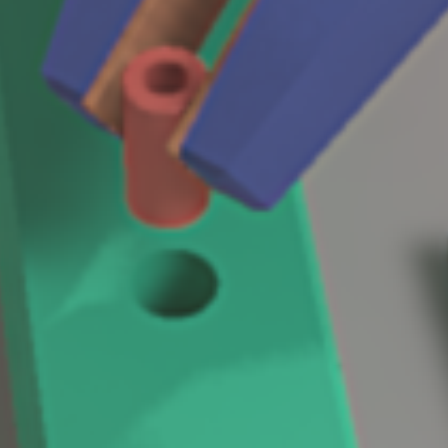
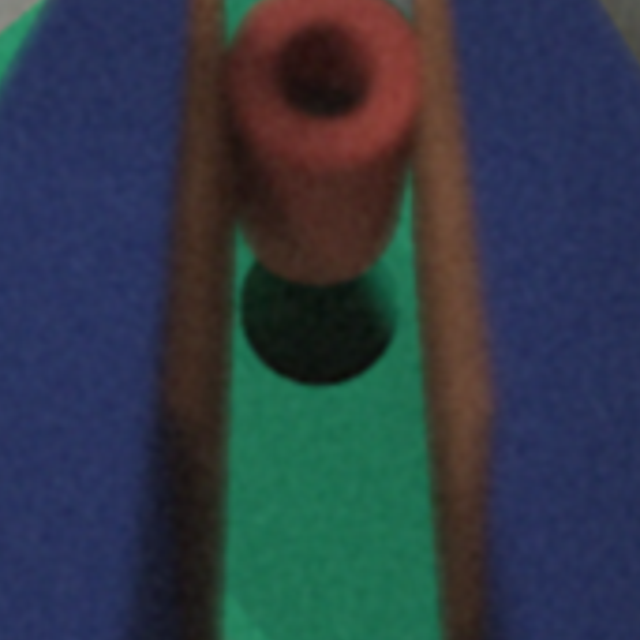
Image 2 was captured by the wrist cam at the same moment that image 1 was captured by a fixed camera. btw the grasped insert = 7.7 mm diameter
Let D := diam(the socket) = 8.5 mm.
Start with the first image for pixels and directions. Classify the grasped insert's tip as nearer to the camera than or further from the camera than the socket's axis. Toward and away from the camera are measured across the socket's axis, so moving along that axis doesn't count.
Nearer

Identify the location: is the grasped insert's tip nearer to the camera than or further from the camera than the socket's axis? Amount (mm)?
1.0 mm nearer
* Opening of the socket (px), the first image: [174, 283]
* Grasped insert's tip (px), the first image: [168, 195]
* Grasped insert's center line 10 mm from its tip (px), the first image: [166, 124]
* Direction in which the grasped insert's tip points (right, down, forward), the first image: [-0.01, 0.71, 0.70]
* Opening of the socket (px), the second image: [319, 305]
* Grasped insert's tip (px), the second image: [317, 200]
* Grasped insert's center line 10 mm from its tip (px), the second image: [322, 126]
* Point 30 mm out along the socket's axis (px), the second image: [318, 109]
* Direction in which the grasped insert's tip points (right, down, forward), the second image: [-0.02, 0.46, 0.89]
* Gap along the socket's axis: 14.5 mm
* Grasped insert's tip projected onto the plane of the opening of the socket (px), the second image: [318, 282]
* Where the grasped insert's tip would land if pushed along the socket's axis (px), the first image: [167, 292]

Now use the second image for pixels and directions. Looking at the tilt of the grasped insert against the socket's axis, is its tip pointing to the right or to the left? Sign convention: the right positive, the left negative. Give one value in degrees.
-1.2

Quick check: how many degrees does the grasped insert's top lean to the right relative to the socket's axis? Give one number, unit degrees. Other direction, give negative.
1.2
